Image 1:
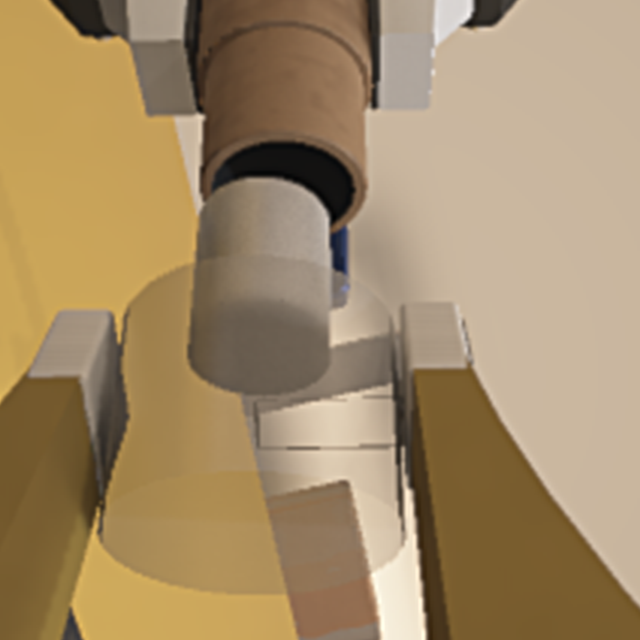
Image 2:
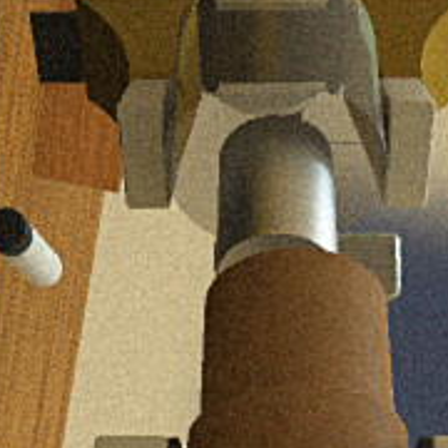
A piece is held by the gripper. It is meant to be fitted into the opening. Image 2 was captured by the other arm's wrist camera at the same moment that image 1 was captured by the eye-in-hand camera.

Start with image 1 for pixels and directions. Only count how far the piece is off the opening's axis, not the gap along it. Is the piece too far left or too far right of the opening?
left
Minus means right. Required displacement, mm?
-2.9 mm
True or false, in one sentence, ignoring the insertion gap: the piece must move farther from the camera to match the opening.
True, it must move farther from the camera.
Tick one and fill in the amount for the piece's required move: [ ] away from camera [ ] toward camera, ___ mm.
Away from camera, 4.7 mm
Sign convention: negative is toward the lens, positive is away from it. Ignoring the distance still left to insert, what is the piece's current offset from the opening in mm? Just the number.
-4.7
